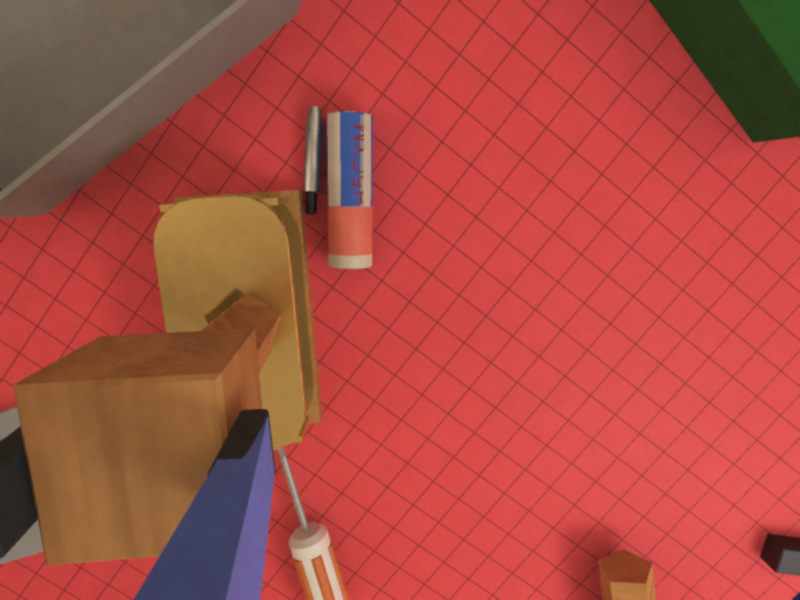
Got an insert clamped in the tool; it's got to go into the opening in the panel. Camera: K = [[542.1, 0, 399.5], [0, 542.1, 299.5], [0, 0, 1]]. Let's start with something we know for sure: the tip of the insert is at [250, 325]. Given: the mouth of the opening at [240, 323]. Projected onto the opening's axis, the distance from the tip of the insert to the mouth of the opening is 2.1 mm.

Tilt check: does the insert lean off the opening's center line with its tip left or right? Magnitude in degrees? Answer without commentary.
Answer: 4° left

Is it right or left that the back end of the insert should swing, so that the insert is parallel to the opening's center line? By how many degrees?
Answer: 4° left

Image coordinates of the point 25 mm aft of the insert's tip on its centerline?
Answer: [237, 340]

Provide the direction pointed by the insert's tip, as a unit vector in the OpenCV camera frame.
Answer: [-0.08, -0.19, 0.98]

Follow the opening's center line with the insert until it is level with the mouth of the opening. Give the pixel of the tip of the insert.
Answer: [251, 323]

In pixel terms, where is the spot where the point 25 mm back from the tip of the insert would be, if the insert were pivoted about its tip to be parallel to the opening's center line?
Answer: [233, 340]
